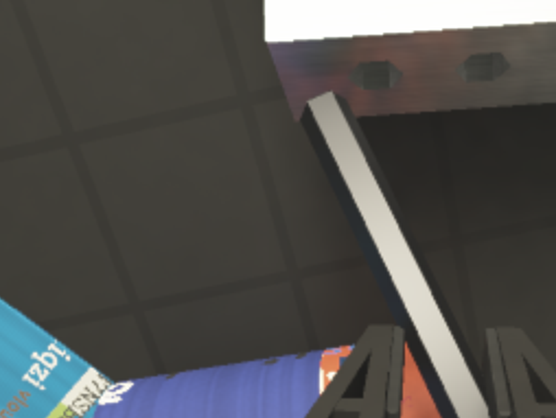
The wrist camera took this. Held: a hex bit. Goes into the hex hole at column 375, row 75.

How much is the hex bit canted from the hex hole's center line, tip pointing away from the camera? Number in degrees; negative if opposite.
7

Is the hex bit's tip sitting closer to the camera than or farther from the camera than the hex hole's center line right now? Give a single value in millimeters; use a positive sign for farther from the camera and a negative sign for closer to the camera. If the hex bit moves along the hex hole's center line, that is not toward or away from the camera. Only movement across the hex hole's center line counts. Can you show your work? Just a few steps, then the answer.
Tip at (321, 107), hex hole at (375, 75)
Gap along the axis ≈ 4.0 mm
Pushed straight in, it lands at (320, 80)
Its miss has a component of 2.0 px farther from the camera
Scale that way ≈ 4.07 px/mm
Offset = 2.0 / 4.07 = 0.5 mm
So: 0.5

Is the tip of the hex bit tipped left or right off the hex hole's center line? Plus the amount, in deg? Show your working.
Tip at (321, 107)
30 mm back along its center line: (412, 294)
If it were straight, that would be at (333, 319)
The difference has a component of 80.0 px right
At about 7.66 px/mm, that's 80.0 / 7.66 = 10.4 mm
Its tail end leans asin(10.4 / 30) = 20° that way, so its tip points left
So: 20 degrees left

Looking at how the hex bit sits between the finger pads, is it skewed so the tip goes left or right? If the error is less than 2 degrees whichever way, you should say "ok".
left

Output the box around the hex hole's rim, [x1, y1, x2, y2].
[348, 60, 401, 90]

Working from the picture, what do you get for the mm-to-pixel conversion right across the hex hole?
7.2
